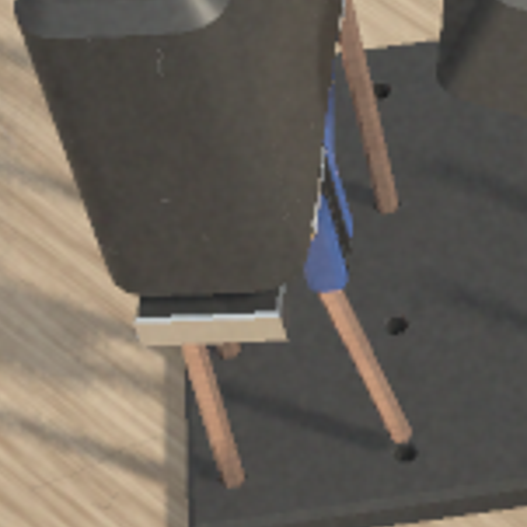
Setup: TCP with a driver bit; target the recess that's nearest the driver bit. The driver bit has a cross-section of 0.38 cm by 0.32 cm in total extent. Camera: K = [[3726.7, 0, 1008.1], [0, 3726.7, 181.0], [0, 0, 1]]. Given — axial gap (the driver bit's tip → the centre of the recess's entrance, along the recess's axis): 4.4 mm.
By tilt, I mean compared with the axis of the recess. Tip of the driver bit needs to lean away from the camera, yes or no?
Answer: Yes

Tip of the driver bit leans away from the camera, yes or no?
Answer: No

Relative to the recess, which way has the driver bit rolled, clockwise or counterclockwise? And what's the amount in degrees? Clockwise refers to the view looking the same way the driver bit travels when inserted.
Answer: Unclear from this view: somewhere between 8° clockwise and 38° counterclockwise. A closer look or another angle would help.

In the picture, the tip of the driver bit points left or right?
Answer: right

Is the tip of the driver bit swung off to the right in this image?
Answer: Yes.

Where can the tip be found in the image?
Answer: (402, 435)

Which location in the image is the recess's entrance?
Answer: (405, 452)

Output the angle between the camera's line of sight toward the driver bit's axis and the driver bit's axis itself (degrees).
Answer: 46°

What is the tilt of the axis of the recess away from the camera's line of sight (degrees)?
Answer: 39°

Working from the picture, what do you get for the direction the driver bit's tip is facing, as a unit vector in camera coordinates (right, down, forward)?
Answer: [0.21, 0.69, 0.69]

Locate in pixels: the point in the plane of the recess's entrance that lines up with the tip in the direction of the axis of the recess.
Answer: (406, 452)

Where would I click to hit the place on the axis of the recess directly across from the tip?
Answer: (401, 436)

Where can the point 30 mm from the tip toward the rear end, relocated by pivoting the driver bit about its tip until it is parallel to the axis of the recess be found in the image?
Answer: (374, 319)
